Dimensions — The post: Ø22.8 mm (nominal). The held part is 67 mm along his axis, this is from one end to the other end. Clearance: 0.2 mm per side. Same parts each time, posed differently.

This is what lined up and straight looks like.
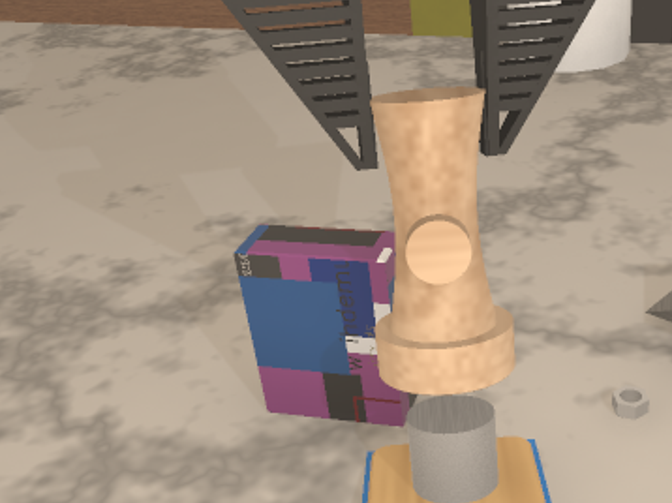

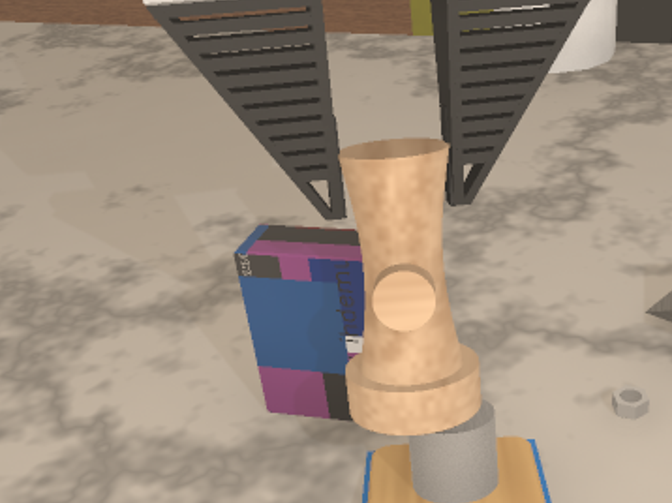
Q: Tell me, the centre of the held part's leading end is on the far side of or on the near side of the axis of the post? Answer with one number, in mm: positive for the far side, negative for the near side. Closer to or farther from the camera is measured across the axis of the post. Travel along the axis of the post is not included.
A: 4
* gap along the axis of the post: 1 mm

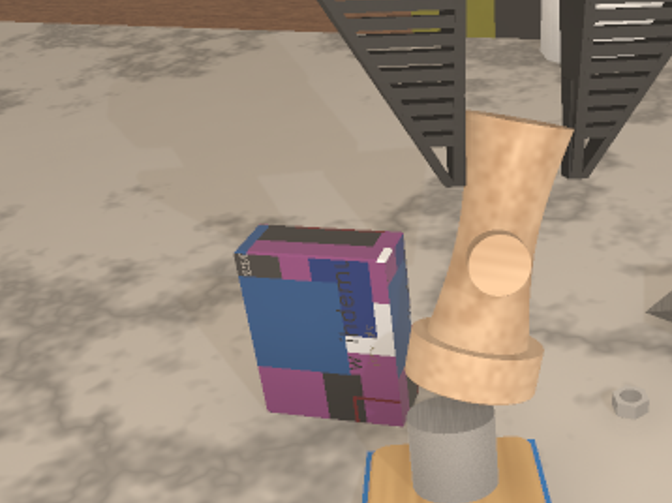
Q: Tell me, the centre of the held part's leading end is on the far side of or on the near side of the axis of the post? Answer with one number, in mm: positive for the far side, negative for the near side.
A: 6
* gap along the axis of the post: 6 mm

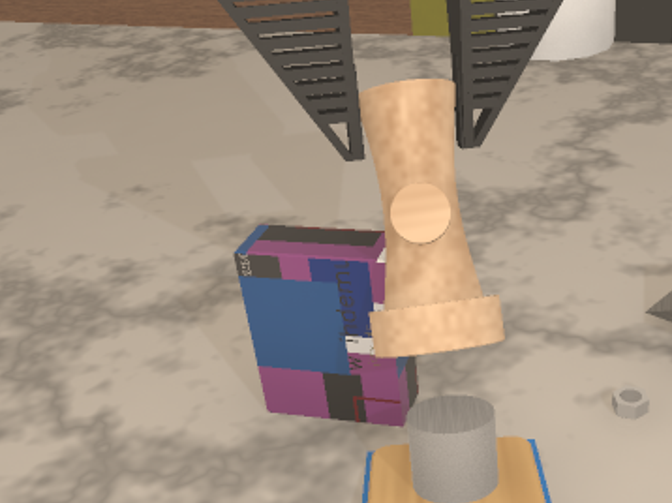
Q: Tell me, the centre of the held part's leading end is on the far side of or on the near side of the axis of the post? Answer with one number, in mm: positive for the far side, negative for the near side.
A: 10
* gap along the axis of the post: 14 mm

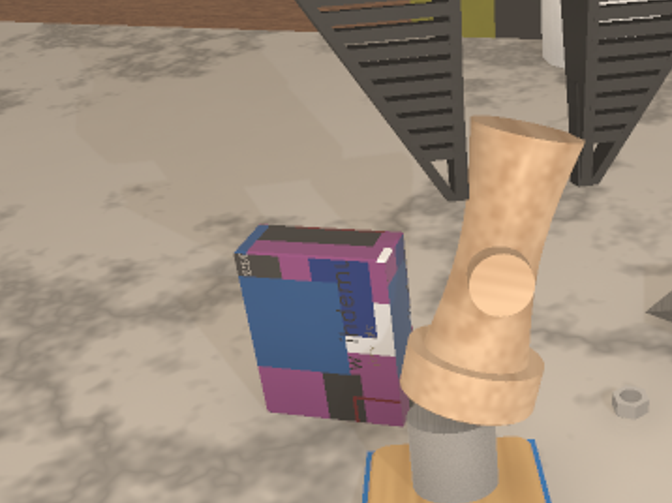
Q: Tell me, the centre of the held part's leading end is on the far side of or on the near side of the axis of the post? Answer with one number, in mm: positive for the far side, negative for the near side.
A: -3
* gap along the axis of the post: 6 mm

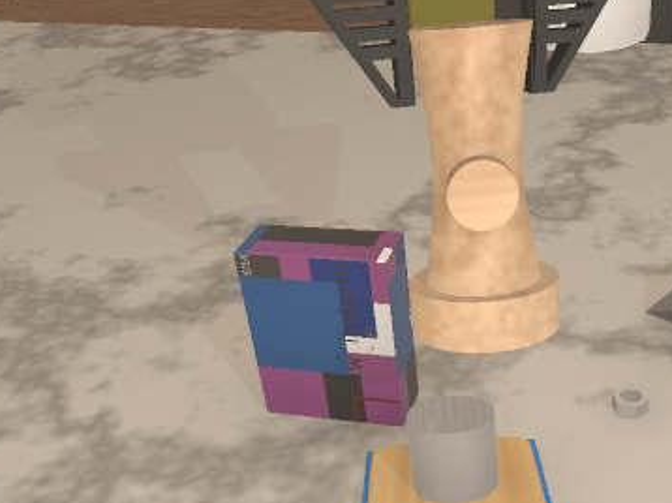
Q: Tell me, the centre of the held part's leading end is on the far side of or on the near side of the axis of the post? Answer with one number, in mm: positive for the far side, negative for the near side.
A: -11
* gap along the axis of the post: 28 mm

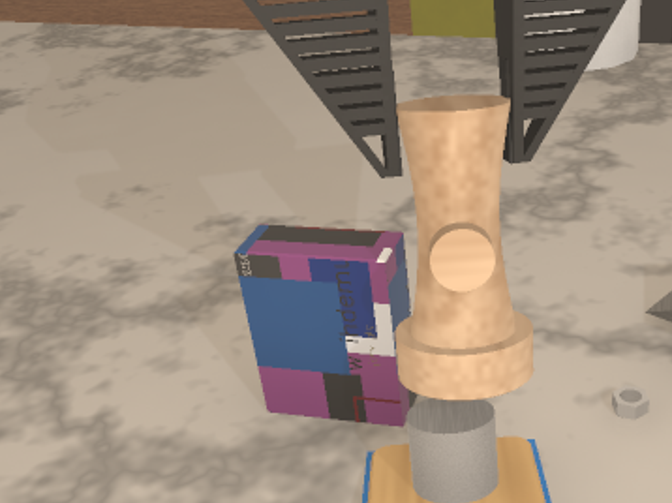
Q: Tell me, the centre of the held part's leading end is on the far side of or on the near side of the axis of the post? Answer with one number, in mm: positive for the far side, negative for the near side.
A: 2
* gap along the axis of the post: 11 mm

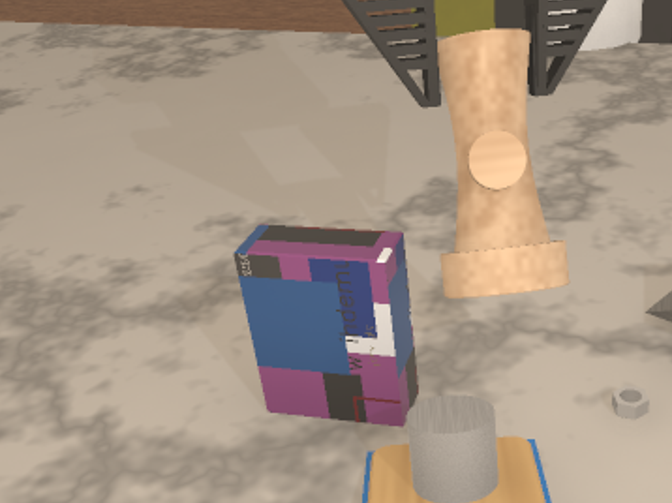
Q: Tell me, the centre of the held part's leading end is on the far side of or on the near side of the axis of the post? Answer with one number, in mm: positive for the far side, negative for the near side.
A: 28
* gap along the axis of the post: 23 mm
